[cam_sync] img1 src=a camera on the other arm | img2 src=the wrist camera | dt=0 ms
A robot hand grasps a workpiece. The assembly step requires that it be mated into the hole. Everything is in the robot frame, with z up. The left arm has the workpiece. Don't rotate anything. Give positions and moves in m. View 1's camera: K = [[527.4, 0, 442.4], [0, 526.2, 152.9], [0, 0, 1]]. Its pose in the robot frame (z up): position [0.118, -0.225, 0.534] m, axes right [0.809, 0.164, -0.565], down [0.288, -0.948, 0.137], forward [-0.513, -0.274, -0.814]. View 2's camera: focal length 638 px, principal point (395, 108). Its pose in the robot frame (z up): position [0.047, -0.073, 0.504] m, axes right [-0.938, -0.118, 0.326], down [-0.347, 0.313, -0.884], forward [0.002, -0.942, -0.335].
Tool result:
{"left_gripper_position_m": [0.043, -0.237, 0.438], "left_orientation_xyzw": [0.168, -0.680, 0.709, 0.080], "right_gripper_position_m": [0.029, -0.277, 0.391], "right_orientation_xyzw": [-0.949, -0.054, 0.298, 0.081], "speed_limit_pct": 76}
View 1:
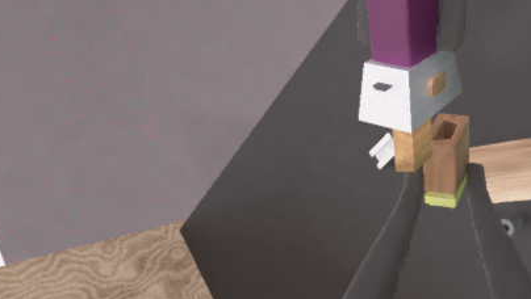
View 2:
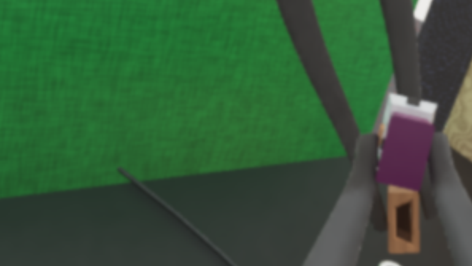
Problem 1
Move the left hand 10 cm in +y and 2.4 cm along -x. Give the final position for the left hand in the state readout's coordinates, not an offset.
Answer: [0.019, -0.137, 0.438]

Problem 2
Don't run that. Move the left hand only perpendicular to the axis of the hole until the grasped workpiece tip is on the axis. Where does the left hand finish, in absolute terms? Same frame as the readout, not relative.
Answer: [0.033, -0.228, 0.412]

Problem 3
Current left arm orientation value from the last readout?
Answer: [0.168, -0.680, 0.709, 0.080]
